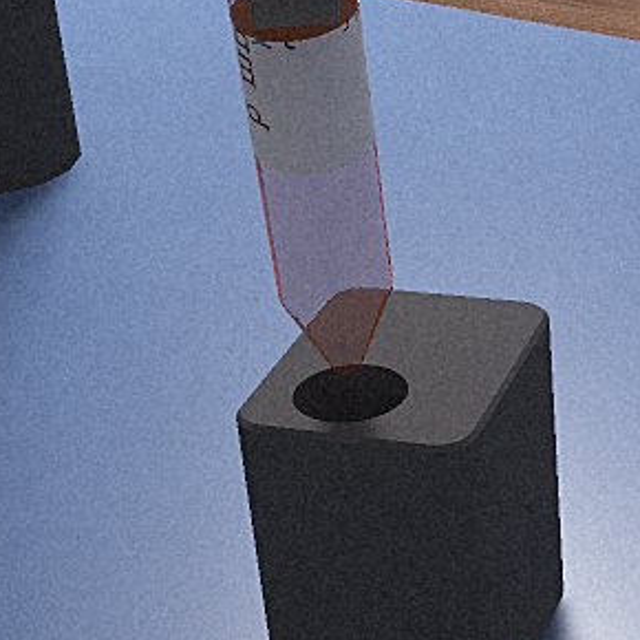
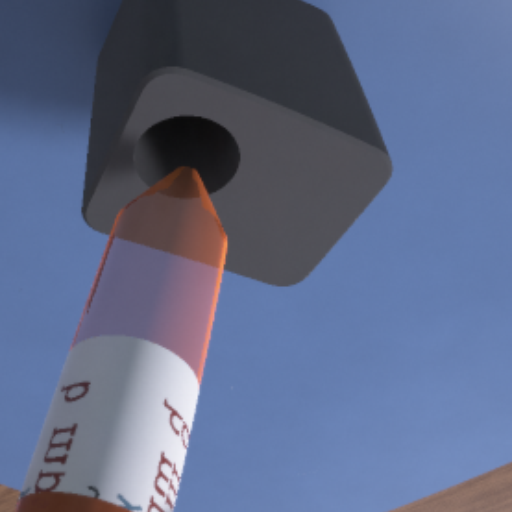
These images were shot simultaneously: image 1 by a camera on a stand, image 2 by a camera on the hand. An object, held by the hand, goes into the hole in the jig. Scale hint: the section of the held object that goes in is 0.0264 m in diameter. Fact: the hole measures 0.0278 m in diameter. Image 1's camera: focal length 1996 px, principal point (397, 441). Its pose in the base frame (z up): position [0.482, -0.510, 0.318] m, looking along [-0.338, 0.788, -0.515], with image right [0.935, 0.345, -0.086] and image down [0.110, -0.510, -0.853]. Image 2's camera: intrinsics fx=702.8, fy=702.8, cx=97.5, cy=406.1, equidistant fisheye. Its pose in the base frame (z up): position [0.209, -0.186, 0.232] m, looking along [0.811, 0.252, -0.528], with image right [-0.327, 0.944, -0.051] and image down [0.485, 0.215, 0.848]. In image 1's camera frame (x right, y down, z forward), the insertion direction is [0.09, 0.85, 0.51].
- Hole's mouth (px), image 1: (350, 392)
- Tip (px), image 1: (347, 365)
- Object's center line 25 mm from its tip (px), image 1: (334, 282)
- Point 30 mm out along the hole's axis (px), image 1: (337, 279)
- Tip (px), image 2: (186, 176)
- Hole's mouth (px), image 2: (186, 158)
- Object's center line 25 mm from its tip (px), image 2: (168, 242)
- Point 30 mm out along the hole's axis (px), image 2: (191, 238)
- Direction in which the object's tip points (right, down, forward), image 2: [0.25, -0.82, 0.52]
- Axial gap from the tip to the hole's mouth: 7 mm
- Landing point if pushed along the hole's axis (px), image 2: (185, 158)
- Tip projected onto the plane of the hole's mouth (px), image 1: (350, 393)
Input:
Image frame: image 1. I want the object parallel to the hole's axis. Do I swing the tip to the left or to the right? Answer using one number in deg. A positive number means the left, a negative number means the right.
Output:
1
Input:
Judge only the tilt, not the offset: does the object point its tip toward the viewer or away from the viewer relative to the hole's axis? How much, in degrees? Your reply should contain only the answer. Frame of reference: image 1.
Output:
11° away
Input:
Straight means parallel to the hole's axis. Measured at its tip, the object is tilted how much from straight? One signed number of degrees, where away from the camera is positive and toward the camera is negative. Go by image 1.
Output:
+11°
